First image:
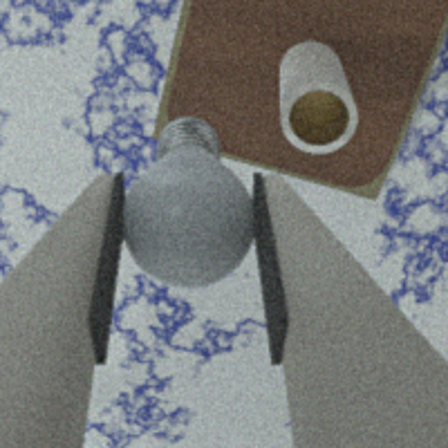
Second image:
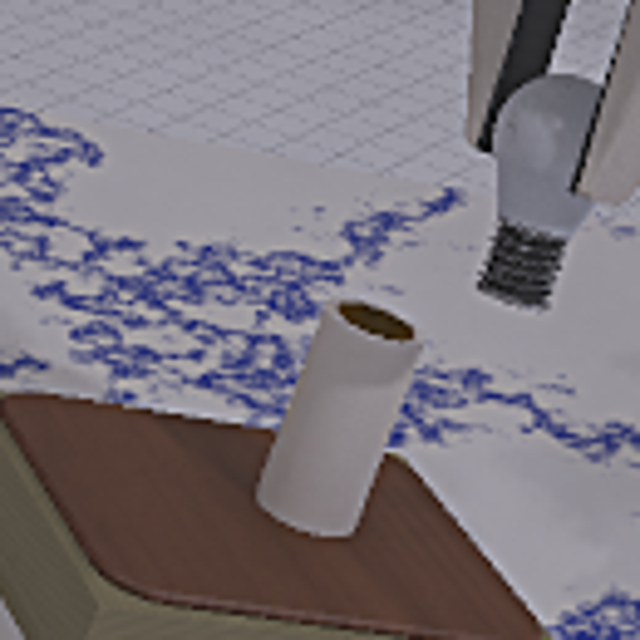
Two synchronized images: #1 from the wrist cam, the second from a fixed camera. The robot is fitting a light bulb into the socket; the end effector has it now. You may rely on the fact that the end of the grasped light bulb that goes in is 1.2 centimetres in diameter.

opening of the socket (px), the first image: (319, 118)
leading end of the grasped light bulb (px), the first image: (188, 142)
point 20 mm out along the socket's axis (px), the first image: (325, 159)
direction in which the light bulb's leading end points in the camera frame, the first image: [0.00, -0.57, 0.82]
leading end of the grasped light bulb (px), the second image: (511, 299)
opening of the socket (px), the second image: (376, 321)
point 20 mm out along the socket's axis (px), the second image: (418, 208)
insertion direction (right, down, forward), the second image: [-0.32, 0.91, 0.27]
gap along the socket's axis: 1.74 cm
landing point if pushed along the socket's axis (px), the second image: (472, 400)
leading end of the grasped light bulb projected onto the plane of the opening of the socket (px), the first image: (200, 109)
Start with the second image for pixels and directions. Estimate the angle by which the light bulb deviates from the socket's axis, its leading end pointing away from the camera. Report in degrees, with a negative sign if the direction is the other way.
-8.8
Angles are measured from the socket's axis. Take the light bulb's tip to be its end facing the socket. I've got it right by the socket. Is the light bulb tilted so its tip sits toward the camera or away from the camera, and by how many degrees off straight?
Tip toward the camera, 8.8°
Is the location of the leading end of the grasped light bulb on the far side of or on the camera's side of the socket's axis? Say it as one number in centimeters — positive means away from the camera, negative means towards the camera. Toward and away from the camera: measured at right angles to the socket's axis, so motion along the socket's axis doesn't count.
-1.89
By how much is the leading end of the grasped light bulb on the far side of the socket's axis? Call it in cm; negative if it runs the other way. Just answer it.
-1.89
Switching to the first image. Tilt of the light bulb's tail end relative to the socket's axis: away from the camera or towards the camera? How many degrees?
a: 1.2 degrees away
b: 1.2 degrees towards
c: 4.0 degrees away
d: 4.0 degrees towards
c
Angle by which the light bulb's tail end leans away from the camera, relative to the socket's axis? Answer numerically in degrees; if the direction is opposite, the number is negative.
4.0
